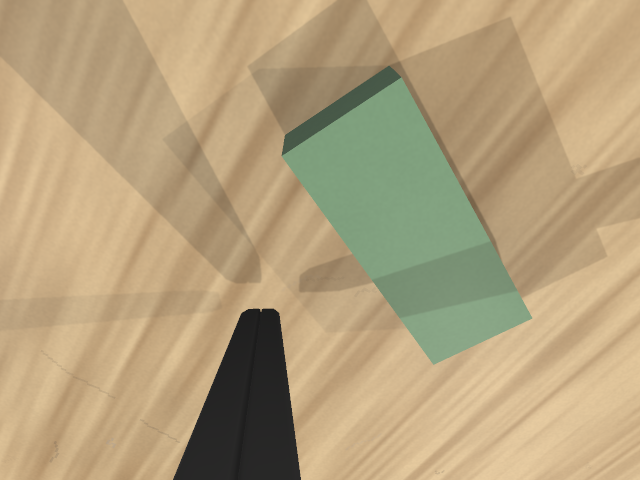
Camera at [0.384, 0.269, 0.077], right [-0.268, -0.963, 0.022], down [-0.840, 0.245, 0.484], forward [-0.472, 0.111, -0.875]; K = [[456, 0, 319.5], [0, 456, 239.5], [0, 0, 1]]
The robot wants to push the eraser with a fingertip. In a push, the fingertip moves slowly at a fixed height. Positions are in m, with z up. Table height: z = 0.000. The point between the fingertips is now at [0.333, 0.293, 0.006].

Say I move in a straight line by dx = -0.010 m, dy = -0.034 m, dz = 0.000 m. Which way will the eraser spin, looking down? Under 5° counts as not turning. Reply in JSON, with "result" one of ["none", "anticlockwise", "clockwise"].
{"result": "anticlockwise"}

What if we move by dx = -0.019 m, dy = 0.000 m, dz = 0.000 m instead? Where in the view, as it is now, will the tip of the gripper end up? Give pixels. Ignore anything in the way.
[291, 385]
